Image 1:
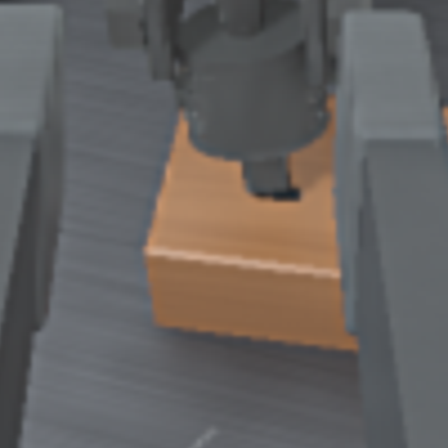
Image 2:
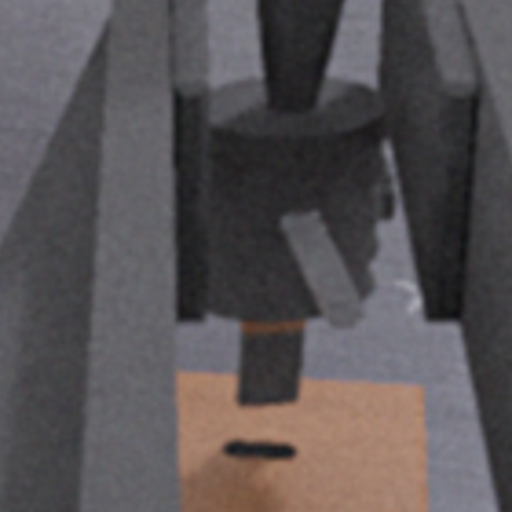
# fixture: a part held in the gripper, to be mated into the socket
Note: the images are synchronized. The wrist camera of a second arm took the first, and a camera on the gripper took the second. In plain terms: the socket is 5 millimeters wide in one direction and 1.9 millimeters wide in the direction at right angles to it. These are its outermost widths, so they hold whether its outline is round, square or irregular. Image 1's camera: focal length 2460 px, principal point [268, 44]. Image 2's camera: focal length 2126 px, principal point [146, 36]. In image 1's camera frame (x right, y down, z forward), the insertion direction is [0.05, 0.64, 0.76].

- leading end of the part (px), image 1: [268, 186]
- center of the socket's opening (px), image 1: [276, 192]
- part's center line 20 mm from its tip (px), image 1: [247, 47]
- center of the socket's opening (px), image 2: [259, 450]
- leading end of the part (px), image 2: [267, 400]
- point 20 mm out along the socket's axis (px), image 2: [267, 192]
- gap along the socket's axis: 2.9 mm
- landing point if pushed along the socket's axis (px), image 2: [266, 435]
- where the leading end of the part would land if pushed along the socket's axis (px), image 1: [269, 205]
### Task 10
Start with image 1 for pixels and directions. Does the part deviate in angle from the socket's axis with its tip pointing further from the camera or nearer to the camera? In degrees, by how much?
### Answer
0 deg
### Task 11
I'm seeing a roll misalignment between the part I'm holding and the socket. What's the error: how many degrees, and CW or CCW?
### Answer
17° CCW
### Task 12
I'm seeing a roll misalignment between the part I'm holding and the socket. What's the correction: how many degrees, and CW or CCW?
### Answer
17° CW
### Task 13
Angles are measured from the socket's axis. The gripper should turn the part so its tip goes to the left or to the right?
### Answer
So the tip goes to the left.
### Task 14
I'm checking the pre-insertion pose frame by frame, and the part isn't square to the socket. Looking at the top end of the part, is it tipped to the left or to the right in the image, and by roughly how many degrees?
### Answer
To the left, about 2°
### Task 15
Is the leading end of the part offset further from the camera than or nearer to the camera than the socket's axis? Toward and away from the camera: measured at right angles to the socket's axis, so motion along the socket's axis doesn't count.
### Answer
nearer
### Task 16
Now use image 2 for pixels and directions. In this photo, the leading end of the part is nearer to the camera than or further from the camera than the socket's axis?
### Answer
further
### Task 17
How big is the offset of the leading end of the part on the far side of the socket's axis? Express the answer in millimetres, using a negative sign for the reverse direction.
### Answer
1.6
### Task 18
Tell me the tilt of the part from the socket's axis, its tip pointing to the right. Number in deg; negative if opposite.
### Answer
-2
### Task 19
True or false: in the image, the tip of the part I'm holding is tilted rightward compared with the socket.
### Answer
False
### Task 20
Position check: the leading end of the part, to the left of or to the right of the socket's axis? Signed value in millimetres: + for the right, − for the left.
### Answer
0.4
